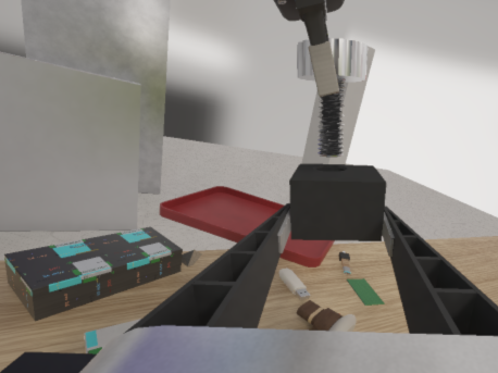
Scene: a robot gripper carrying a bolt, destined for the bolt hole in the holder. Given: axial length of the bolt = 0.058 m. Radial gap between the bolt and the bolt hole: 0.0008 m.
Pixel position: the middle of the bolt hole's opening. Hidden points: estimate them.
[330, 168]
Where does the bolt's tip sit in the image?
[330, 155]
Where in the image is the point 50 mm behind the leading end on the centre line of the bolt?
[332, 63]
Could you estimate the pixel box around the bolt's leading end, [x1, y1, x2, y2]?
[318, 153, 342, 157]
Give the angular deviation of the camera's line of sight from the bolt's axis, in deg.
82 degrees
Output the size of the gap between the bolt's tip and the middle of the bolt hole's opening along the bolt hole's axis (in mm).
6.4 mm
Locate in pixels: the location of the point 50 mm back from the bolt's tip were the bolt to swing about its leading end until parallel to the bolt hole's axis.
[332, 63]
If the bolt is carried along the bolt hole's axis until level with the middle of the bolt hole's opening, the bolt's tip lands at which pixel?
[330, 165]
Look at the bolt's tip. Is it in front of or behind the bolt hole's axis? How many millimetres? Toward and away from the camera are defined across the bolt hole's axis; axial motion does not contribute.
Can't tell exactly from this view: probably between 2.0 mm behind and 16.0 mm behind. A closer look or another angle would help.
